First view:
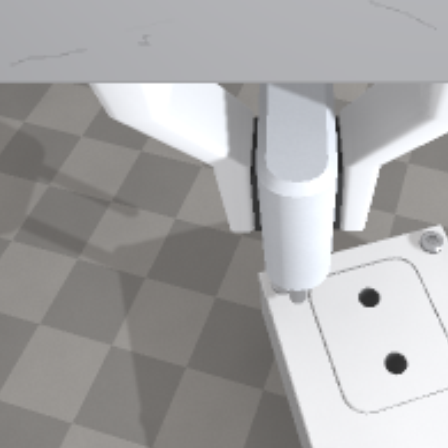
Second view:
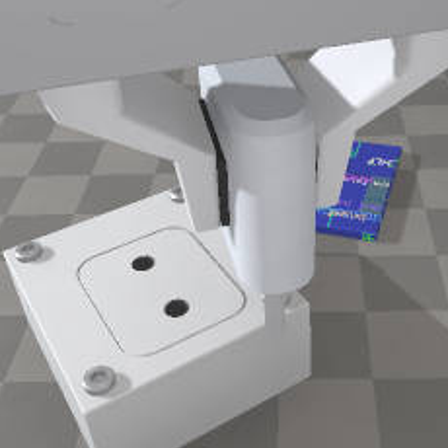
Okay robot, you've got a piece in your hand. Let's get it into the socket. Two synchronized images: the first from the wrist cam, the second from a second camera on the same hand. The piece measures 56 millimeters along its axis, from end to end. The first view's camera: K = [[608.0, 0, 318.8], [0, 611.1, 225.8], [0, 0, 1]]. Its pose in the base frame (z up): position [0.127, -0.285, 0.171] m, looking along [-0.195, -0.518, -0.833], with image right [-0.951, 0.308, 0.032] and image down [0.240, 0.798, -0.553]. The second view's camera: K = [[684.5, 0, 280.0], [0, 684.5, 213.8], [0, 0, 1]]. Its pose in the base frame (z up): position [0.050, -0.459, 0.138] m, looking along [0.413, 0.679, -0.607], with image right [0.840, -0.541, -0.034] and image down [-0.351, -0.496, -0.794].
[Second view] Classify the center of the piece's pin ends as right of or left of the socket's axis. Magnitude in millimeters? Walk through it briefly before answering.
Tip at [263, 301], socket at [159, 284]
Gap along the axis ≈ 3.6 mm
Pushed straight in, it lands at [264, 313]
Its miss has a component of 100.7 px right
Scale that way ≈ 4.31 px/mm
Offset = 100.7 / 4.31 = 23.4 mm
So: Right, 23.4 mm
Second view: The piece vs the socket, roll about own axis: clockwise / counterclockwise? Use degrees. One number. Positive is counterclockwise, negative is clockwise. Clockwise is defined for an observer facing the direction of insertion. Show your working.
Across its tip, its midline runs from [254, 303] to [272, 299]
Matched to the socket, that would run from [255, 305] to [271, 297]
So it's rolled about 16° clockwise
So: -16
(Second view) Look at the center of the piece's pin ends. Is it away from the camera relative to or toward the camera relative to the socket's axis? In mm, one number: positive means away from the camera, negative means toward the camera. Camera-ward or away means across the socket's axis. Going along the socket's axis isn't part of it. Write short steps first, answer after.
The second view: tip at [263, 301], socket at [159, 284]
The first view: tip at [297, 265], socket at [382, 329]
Let g be the gap along the axis, d the offset away from the second view's camera, and s the offset to the right in the second view
s ≈ 23.4 mm
In the second view it looks -8.4 mm out along the axis: 0.74 g + 0.67 d - 0.06 s = -8.4
In the first view it looks 9.6 mm out along the axis: 0.43 g - 0.88 d - 0.2 s = 9.6
Solving: g = 3.6 mm, d = -14.5 mm
So: -14.5
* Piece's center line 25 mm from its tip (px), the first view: [297, 209]
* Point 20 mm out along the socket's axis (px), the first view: [392, 293]
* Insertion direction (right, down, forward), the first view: [-0.03, 0.55, 0.83]
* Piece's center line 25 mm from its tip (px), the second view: [259, 214]
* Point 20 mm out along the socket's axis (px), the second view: [146, 219]
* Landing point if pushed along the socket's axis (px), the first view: [297, 272]
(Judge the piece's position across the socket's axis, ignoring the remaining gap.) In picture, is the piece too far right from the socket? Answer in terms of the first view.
No
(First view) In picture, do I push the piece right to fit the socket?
Yes
